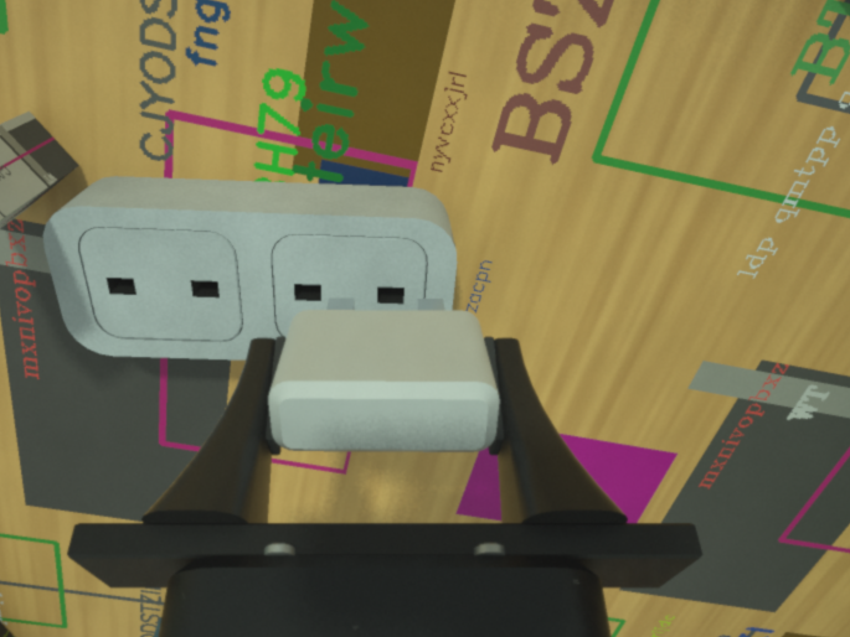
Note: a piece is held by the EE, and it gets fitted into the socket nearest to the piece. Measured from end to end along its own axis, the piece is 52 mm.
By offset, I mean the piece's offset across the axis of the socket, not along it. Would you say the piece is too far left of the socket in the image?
No
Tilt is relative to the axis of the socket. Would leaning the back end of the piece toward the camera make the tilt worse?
Yes
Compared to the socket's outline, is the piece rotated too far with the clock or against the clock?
against
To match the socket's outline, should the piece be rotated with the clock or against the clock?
with
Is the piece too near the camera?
Yes
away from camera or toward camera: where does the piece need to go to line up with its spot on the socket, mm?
away from camera, 3 mm
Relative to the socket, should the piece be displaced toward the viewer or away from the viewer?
Away from the viewer
